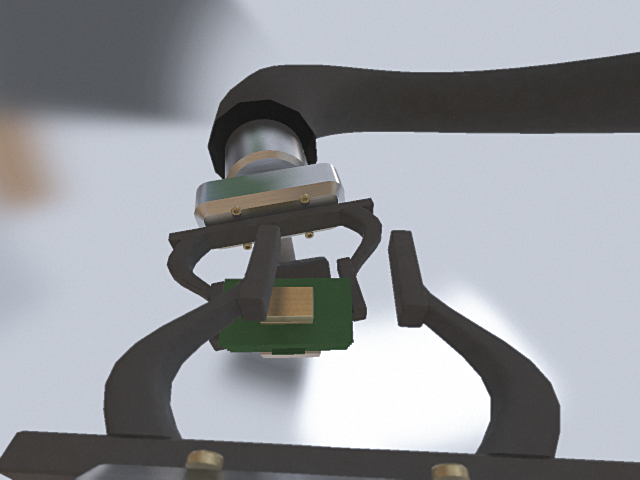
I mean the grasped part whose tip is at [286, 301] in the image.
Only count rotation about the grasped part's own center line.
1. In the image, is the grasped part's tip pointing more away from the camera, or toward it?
Toward

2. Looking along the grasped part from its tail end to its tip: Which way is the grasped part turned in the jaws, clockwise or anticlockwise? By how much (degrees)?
Anticlockwise, 11°
